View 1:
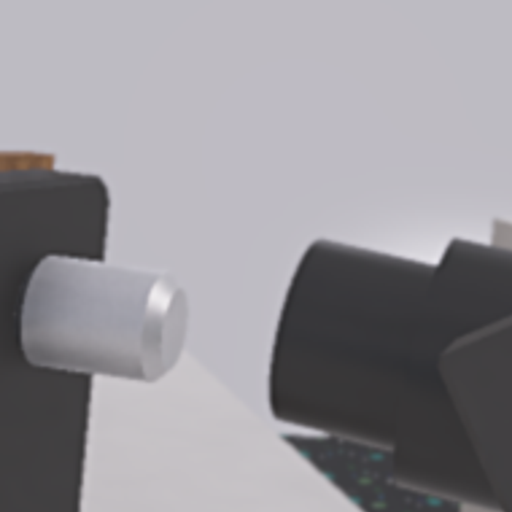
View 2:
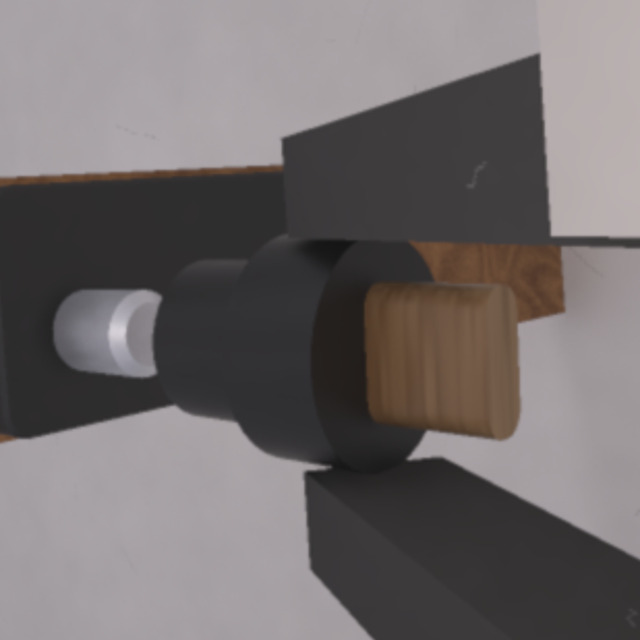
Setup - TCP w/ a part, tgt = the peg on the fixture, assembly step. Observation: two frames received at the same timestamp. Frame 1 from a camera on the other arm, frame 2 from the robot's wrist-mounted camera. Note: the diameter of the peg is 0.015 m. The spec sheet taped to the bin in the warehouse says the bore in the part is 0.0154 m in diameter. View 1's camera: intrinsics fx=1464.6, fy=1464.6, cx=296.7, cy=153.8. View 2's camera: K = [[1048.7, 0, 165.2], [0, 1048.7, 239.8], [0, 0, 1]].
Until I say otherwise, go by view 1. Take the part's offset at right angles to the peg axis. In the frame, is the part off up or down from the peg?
up

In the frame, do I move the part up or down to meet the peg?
down

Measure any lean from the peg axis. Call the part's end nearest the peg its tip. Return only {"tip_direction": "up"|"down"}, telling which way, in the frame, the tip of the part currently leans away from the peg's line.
{"tip_direction": "up"}

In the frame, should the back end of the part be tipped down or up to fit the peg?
up

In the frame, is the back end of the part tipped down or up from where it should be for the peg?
down
